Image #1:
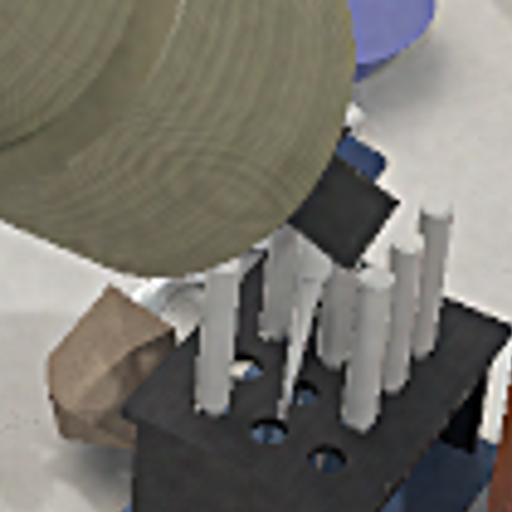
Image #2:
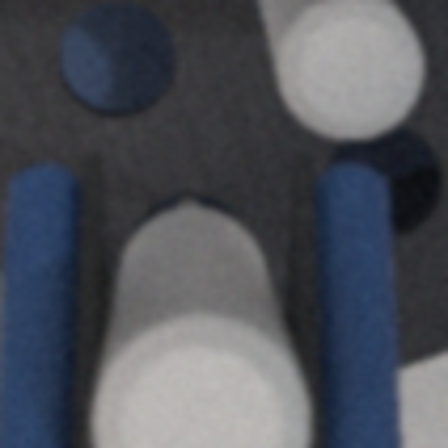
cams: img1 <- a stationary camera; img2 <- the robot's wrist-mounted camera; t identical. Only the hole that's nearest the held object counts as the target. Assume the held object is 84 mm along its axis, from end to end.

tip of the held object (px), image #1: (281, 417)
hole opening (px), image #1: (268, 430)
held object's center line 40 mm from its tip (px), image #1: (311, 277)
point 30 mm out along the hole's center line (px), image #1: (279, 330)
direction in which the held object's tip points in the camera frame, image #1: [-0.13, 0.88, 0.47]
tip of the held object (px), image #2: (187, 206)
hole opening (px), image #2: (189, 251)
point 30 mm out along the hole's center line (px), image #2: (186, 359)
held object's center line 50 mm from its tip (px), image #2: (193, 301)
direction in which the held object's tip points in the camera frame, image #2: [-0.01, 0.06, 1.00]
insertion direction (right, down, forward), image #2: [0.00, -0.04, 1.00]
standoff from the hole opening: 1.8 mm
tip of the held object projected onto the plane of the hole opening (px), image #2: (188, 201)
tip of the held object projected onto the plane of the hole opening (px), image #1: (280, 423)

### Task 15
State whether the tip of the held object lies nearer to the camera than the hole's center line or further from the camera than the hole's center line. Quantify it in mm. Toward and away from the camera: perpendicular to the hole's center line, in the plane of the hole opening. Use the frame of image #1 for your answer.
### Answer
further, 2.6 mm

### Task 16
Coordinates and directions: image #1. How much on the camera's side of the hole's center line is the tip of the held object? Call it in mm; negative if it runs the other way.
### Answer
-2.6

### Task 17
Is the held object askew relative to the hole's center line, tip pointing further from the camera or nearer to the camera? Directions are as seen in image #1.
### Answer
nearer

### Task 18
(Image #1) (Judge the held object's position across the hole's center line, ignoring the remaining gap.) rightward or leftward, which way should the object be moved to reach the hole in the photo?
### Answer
leftward

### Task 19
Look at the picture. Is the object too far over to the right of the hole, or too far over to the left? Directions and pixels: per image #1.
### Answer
right

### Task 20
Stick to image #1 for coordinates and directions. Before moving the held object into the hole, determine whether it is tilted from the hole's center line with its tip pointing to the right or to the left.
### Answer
left

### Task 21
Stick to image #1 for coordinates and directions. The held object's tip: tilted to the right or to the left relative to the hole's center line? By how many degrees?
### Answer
left, 5 degrees
